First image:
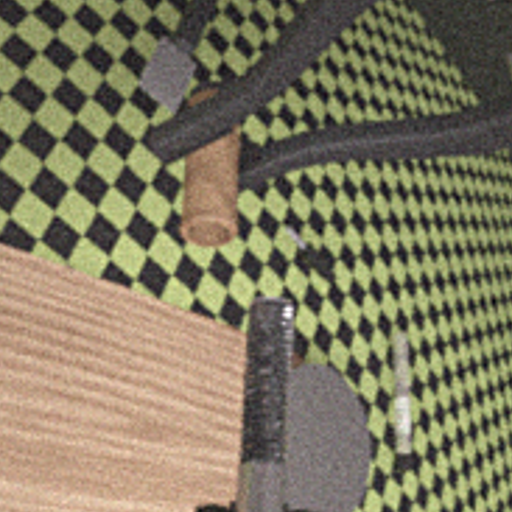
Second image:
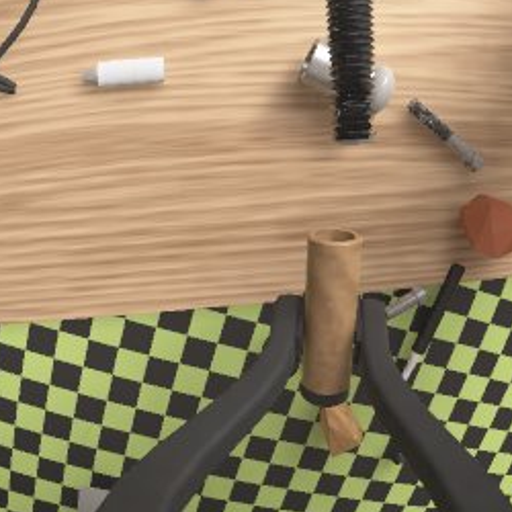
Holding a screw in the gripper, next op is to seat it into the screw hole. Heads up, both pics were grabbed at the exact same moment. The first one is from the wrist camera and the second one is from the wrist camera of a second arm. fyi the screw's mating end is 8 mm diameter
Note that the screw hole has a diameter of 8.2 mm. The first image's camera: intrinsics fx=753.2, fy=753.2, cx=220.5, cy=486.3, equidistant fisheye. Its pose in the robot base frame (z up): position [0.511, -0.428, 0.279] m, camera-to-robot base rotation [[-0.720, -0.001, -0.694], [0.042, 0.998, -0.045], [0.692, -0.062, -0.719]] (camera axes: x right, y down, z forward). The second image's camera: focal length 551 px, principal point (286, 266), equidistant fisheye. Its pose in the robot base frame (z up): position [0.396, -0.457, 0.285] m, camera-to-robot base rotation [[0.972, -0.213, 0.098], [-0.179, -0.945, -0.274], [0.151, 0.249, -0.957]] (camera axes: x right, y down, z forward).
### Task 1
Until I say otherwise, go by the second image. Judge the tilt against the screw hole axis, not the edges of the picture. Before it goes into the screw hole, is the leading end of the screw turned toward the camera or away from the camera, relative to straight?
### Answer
toward

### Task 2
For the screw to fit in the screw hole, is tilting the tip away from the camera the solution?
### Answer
Yes

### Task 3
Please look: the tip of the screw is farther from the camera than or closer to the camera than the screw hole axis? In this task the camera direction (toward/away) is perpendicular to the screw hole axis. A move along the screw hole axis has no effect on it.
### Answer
closer

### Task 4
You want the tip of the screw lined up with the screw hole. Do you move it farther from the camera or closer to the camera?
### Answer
farther

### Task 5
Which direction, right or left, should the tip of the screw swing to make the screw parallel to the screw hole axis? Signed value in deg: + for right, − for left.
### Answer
-3.8

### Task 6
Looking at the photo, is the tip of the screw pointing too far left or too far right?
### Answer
It's pointing too far right.
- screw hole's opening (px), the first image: (208, 234)
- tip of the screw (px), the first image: (271, 304)
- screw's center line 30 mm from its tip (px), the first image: (261, 480)
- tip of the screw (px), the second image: (353, 143)
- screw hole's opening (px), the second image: (335, 235)
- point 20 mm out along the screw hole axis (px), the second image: (340, 134)
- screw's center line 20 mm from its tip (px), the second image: (350, 22)
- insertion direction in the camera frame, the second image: [-0.03, 0.94, 0.35]
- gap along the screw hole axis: 20.4 mm
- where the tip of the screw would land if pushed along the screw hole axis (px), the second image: (346, 260)
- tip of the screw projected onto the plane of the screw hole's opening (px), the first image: (270, 207)

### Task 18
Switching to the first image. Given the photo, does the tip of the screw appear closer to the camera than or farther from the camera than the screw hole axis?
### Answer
closer

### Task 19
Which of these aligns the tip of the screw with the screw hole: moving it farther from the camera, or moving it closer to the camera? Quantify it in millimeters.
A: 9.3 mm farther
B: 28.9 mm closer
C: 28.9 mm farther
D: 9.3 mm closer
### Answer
A
